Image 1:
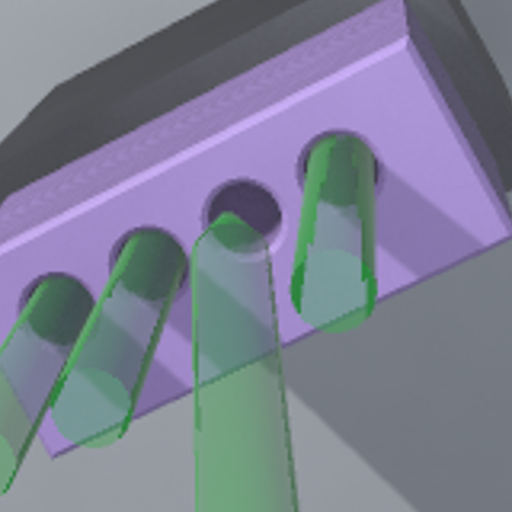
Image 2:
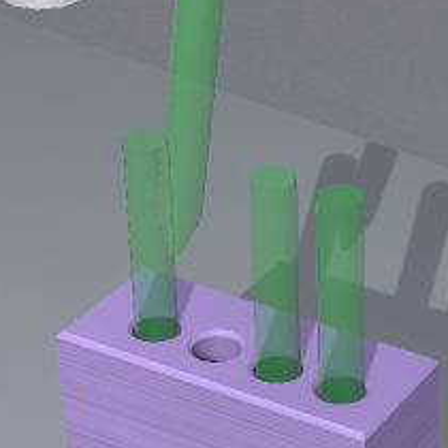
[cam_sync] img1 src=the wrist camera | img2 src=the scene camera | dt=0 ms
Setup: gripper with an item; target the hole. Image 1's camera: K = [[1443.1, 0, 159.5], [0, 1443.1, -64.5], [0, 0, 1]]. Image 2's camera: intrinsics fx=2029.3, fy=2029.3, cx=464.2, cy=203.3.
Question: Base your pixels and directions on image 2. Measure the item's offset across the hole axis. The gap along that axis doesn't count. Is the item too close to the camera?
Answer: Yes.
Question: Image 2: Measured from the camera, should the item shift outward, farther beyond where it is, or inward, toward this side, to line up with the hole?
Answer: Outward
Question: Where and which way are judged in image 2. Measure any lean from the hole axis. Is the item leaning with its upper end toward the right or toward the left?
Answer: Its upper end is leaning toward the right.
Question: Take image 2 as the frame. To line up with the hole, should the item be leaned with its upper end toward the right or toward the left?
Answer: Its upper end should be leaned toward the left.
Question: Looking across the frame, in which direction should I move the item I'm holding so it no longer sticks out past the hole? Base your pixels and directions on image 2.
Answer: To the right.
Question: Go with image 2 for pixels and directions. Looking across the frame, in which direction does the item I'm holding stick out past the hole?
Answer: To the left.
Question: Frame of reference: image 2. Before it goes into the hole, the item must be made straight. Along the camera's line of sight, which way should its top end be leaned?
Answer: Toward the camera
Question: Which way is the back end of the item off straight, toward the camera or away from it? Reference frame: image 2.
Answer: Away from the camera, by 12.1°.
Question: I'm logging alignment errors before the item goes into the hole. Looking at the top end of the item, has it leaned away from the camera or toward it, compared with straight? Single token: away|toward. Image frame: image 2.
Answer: away
